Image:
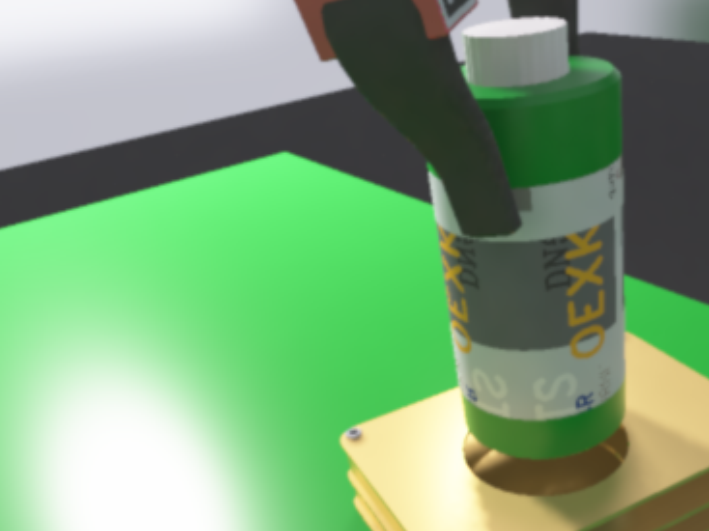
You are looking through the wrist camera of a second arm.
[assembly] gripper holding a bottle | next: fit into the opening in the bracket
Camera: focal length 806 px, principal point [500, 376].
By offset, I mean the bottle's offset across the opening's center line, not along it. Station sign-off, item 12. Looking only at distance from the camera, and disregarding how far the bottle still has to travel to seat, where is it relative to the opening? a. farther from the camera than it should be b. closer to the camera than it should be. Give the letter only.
a
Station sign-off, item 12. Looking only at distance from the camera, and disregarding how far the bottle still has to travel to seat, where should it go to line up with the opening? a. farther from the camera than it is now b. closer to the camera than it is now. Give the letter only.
b
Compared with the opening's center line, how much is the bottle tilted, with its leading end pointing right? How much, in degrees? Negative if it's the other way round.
0.7
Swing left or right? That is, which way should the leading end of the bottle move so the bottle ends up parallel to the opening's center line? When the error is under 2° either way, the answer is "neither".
neither
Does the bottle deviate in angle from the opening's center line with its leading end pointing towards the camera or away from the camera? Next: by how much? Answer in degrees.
Away, 0.3°
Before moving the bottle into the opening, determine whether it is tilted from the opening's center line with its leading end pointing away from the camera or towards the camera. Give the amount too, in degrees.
Away, 0.3°
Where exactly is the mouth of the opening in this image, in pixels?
[545, 442]
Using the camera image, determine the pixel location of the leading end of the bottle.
[544, 413]
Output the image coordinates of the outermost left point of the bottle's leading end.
[470, 418]
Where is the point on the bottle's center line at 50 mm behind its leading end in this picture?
[534, 279]
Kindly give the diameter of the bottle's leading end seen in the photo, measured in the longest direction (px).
149 px
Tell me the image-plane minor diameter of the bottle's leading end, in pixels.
84 px
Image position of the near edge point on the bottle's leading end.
[547, 459]
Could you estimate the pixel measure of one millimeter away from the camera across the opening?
1.8
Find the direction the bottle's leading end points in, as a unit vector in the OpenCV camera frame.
[0.09, 0.85, 0.52]
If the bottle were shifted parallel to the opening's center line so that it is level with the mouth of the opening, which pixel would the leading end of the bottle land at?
[545, 427]
